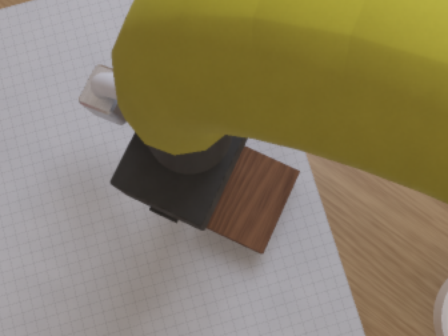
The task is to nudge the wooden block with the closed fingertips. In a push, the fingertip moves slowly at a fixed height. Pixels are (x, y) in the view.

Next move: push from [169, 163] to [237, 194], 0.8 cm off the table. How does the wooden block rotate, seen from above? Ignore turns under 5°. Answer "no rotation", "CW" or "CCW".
no rotation
